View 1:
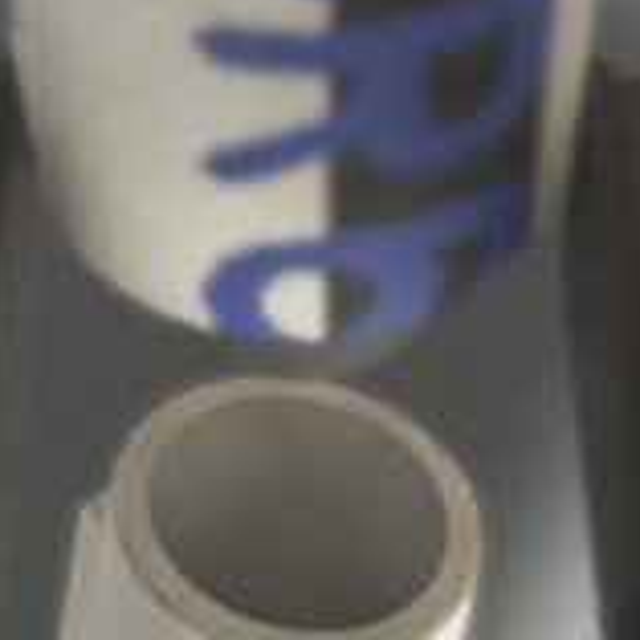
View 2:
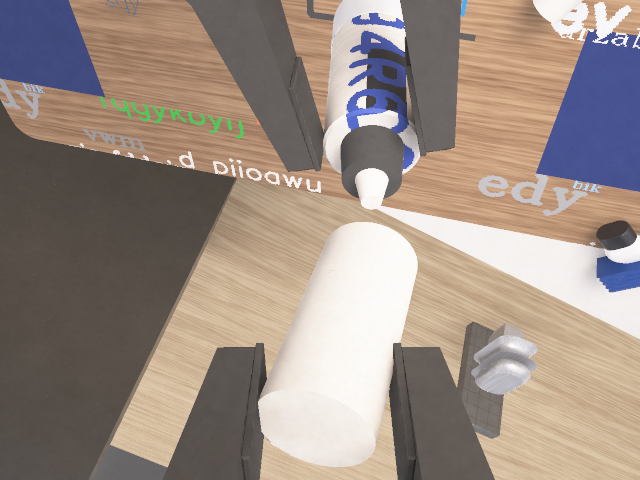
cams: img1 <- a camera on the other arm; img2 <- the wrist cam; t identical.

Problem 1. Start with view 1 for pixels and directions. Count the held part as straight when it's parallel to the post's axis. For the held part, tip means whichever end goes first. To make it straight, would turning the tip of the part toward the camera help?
Yes

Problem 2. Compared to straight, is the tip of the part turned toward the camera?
No

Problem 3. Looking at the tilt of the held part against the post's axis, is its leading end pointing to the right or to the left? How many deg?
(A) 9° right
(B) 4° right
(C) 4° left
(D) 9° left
A

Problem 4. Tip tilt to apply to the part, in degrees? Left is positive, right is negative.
+9°

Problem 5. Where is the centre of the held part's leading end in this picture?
(298, 507)

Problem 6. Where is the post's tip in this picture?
(298, 334)

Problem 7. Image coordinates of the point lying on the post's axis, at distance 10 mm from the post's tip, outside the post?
(297, 466)

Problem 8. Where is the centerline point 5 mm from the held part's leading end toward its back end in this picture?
(280, 587)

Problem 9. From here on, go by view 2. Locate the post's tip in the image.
(371, 202)

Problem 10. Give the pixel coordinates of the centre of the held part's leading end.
(370, 259)

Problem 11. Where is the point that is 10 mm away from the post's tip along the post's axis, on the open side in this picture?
(370, 244)

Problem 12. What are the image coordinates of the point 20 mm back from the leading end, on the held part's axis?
(342, 344)

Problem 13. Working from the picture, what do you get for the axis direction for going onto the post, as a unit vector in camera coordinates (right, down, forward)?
[0.06, -0.78, 0.62]

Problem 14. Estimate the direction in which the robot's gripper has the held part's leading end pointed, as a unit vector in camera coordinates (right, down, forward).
[0.27, -0.62, 0.74]

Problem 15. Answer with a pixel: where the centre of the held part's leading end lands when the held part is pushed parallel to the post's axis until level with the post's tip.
(371, 202)

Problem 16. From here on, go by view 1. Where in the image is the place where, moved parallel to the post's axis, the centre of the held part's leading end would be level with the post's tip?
(299, 335)
